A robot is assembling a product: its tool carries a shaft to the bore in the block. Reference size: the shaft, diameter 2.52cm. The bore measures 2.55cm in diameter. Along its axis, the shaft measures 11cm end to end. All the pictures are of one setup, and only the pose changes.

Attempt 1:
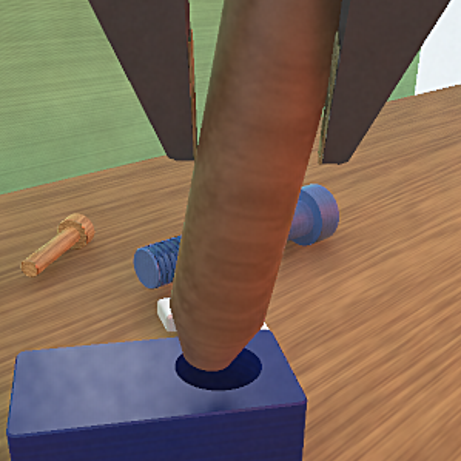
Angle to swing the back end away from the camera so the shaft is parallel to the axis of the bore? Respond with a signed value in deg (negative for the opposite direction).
6
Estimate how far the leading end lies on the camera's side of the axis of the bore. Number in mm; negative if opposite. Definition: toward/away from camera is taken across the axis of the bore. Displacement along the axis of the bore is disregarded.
9.7
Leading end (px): [207, 355]
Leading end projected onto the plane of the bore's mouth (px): [207, 384]
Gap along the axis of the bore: 9.7 mm

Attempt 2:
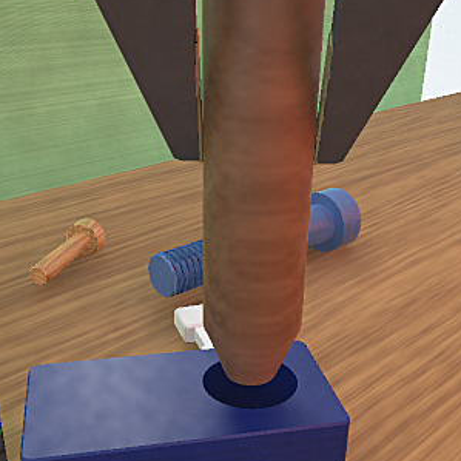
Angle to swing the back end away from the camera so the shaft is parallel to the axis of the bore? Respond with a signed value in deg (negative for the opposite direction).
0
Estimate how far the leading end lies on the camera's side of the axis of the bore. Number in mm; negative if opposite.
0.0
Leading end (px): [250, 371]
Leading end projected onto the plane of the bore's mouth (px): [250, 380]
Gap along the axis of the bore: 3.0 mm

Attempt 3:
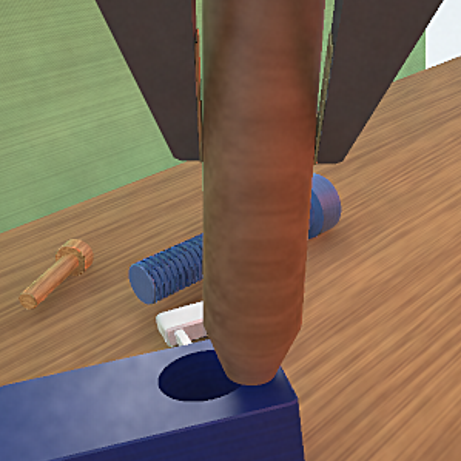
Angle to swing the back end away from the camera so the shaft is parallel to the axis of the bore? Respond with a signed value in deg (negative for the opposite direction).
1
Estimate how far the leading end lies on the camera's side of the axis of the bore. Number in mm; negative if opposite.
5.4
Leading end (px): [250, 371]
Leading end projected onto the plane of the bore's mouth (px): [251, 377]
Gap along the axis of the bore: 2.0 mm

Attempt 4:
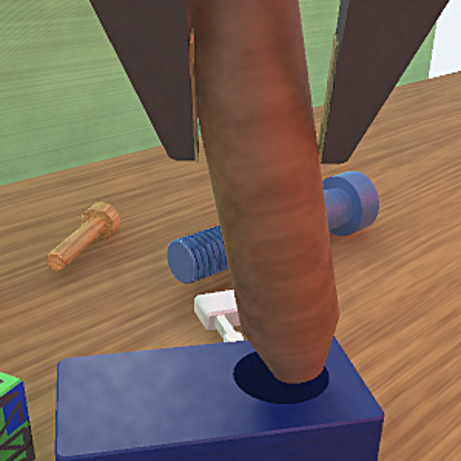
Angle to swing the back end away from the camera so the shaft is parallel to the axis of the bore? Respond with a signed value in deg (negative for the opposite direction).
-1
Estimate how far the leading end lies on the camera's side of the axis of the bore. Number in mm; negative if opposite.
-1.0
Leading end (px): [298, 368]
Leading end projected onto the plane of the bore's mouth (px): [297, 373]
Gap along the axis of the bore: 1.5 mm

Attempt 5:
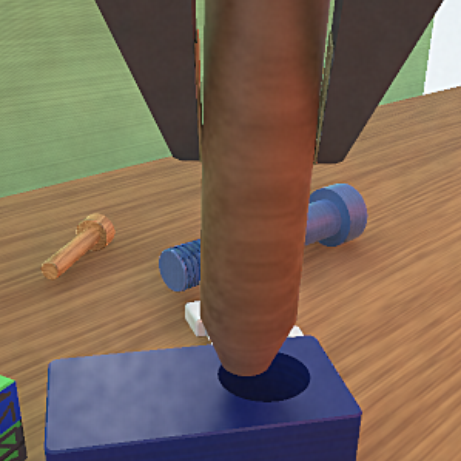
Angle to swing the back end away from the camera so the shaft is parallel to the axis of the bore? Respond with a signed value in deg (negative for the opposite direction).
4
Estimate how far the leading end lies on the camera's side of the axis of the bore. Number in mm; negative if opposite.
0.3
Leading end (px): [245, 360]
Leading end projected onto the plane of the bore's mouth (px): [244, 374]
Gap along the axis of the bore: 4.3 mm

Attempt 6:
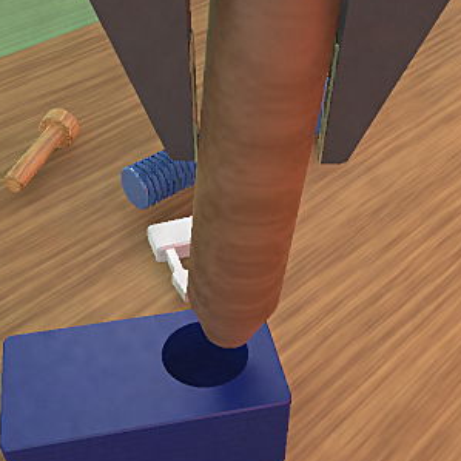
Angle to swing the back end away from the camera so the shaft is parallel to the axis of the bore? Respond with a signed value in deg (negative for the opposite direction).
0
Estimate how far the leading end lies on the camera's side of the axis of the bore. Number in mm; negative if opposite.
-1.6
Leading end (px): [227, 330]
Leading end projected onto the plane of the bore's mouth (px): [227, 348]
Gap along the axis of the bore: 7.8 mm

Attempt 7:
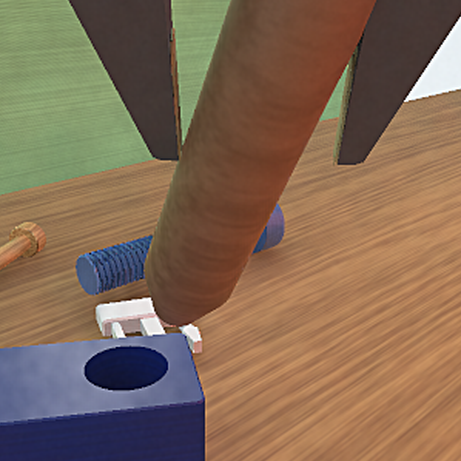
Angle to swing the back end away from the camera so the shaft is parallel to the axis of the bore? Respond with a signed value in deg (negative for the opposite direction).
26
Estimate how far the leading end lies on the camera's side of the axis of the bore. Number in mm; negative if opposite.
2.4
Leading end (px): [175, 307]
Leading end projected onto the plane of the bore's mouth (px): [177, 368]
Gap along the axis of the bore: 20.9 mm

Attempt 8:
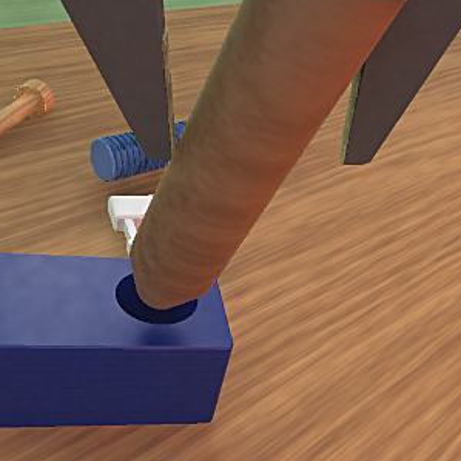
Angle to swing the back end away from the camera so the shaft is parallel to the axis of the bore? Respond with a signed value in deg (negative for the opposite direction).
15
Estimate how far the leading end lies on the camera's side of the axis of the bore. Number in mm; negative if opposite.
6.1
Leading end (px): [158, 289]
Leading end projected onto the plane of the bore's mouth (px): [155, 309]
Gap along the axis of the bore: 7.8 mm
